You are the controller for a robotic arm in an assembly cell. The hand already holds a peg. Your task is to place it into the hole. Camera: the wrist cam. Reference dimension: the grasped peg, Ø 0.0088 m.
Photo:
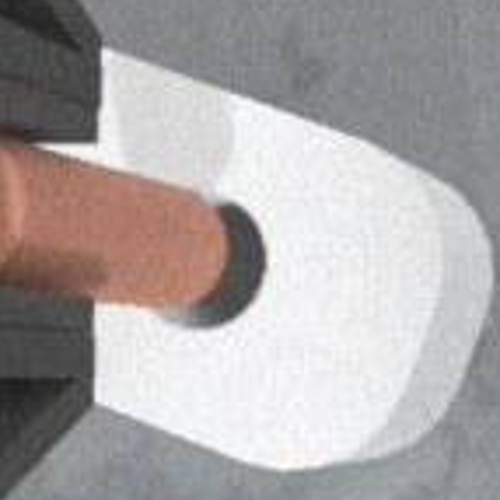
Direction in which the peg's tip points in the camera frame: [0.27, -0.02, 0.96]
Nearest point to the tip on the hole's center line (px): (169, 254)

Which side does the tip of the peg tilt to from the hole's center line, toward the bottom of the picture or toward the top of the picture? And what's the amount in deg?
0 degrees
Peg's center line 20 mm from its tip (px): (82, 231)
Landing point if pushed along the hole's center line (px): (198, 253)
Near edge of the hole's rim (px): (263, 273)
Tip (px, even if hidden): (169, 247)

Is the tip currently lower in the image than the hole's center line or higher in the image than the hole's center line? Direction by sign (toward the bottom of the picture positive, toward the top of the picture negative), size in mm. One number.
-0.5
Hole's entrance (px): (198, 260)
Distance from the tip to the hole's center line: 0.5 mm
